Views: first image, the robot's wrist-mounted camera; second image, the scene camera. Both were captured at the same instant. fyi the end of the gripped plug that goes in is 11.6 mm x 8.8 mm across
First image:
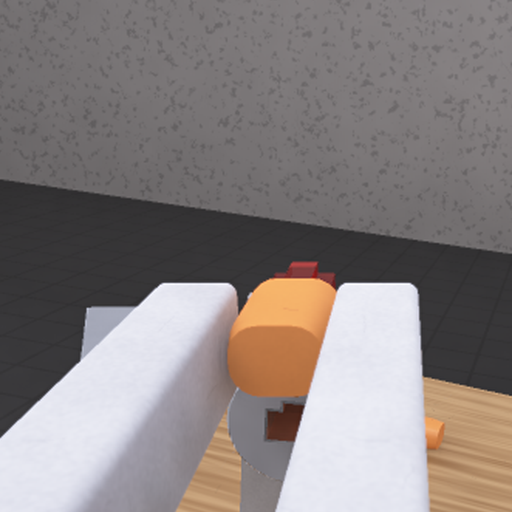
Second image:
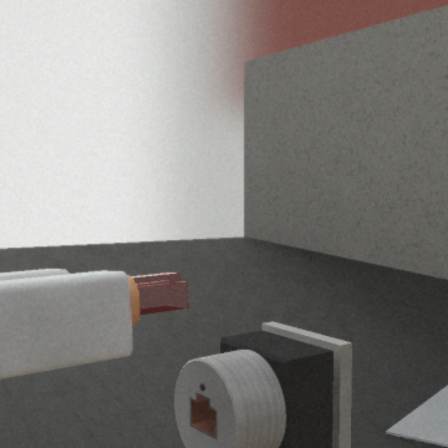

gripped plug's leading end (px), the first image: (306,289)
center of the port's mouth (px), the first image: (294,427)
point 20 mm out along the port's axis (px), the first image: (281,471)
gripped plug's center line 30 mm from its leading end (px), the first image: (285,340)
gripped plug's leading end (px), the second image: (176,294)
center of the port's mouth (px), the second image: (203,418)
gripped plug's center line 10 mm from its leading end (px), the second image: (142,298)
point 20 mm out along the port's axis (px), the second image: (138,434)
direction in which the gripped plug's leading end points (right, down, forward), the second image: [0.79, -0.05, 0.62]
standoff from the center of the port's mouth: 9 mm
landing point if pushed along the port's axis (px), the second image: (206,290)
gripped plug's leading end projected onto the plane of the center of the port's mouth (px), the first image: (311,276)

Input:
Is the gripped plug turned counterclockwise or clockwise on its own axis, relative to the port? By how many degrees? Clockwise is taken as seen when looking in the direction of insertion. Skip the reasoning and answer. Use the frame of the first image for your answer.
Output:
counterclockwise, 6 degrees

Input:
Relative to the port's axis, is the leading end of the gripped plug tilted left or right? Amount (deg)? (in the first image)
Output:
0 degrees

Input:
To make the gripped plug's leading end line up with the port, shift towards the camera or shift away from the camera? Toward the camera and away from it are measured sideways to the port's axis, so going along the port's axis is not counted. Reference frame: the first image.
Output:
away

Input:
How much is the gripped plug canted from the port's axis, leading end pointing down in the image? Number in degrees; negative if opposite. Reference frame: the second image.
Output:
0
